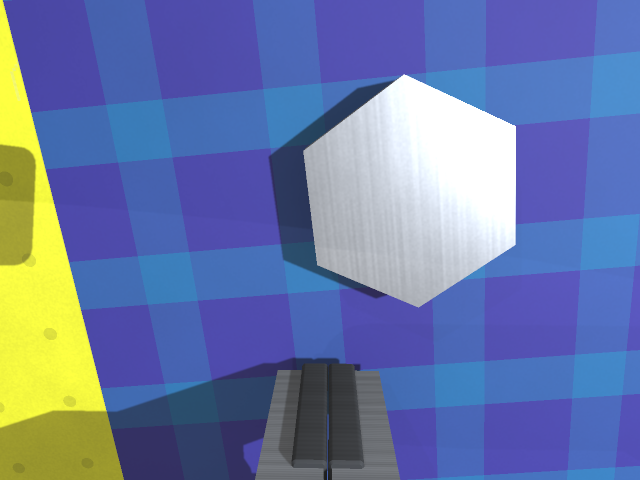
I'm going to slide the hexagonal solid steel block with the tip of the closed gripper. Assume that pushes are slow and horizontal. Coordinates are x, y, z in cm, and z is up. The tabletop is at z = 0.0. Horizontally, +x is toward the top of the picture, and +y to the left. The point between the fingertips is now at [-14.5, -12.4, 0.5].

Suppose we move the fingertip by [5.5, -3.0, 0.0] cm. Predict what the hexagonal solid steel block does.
It slides, and turns counterclockwise by about 35° (seen from above).
